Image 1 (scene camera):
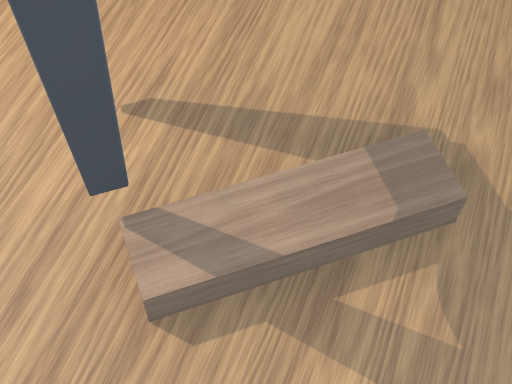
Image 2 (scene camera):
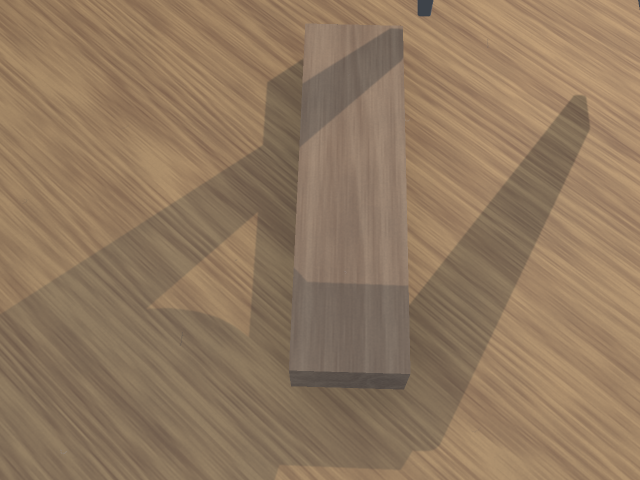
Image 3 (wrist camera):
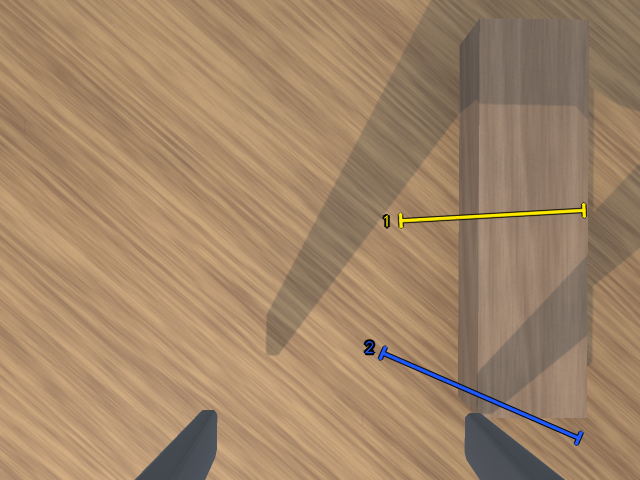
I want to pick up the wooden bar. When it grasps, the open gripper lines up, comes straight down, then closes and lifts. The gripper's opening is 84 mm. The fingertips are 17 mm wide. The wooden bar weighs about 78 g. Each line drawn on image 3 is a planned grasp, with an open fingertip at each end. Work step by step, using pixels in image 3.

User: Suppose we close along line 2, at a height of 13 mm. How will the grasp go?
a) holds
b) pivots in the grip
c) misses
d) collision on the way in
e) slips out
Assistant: Open fingertips: (382, 353) and (578, 438)
Way in: clear.
The fingers overlap it by 8 mm from their tips.
They meet a corner or a slope.
That's too steep for friction to hold.
Answer: e
